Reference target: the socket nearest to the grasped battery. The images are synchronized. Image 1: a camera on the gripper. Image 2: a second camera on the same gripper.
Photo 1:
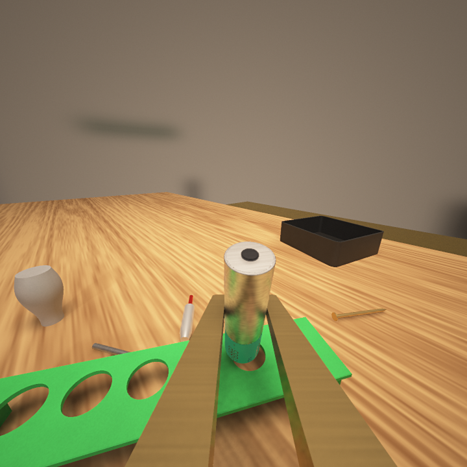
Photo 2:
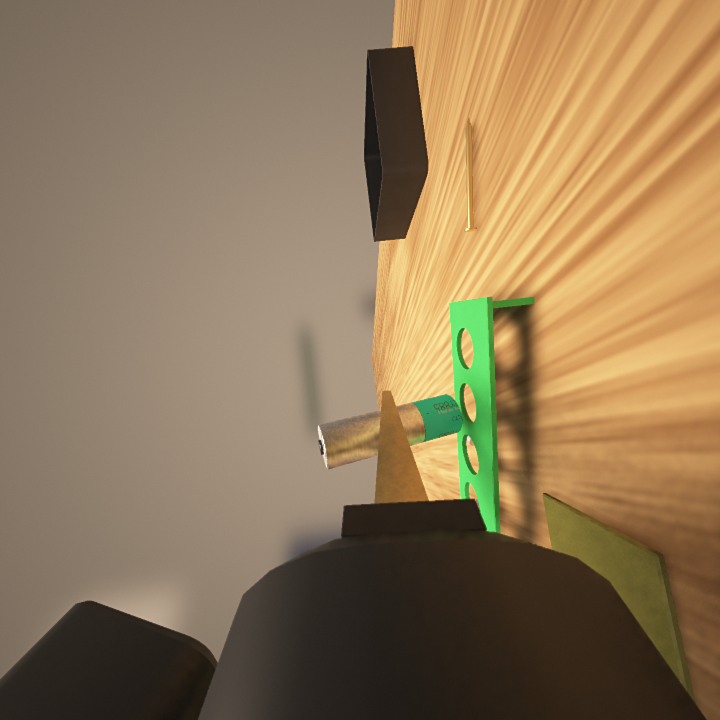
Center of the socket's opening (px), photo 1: (248, 353)
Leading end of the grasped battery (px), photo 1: (242, 344)
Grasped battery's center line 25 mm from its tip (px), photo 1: (244, 320)
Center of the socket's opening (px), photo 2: (467, 403)
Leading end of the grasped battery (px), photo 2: (450, 413)
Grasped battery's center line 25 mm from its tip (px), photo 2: (408, 424)
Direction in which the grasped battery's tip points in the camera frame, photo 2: [0.95, -0.18, 0.26]
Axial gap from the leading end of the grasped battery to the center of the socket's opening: 9 mm
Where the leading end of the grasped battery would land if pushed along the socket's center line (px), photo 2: (467, 411)
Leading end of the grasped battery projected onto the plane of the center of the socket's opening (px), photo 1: (241, 355)
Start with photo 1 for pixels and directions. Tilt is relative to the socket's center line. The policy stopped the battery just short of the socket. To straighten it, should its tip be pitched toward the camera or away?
Its tip should be pitched toward the camera.
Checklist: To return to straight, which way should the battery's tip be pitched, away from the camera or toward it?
The tip should be pitched 13.9° toward the camera.
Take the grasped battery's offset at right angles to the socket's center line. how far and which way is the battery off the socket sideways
4 mm left
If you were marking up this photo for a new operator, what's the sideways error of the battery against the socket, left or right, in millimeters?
Left, 4 mm
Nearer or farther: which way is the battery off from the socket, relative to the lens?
Nearer
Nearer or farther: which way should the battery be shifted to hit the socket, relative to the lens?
Farther
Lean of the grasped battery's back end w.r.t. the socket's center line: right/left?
Right
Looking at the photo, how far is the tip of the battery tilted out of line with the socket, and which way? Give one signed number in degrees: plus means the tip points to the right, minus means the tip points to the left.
-2.3°
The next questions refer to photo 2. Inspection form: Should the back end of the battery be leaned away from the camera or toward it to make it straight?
The back end should be leaned 12.3° away from the camera.
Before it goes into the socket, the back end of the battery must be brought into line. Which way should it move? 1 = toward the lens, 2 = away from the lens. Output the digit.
2
